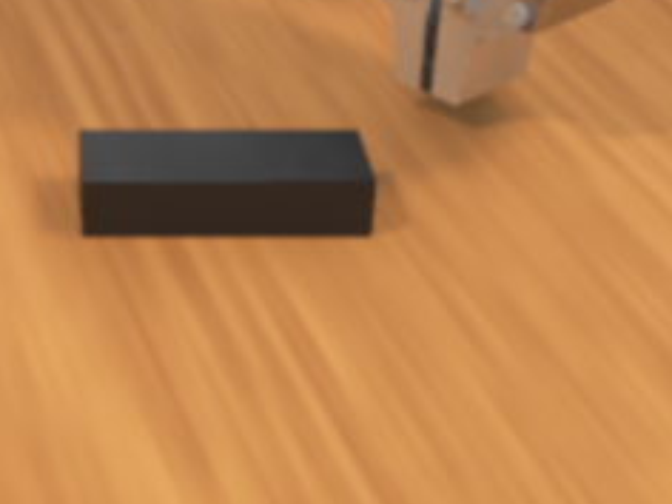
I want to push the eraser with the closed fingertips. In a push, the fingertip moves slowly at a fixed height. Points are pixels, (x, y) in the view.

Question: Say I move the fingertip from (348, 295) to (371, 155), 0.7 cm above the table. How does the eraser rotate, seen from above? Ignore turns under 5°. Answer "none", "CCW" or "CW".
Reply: CCW
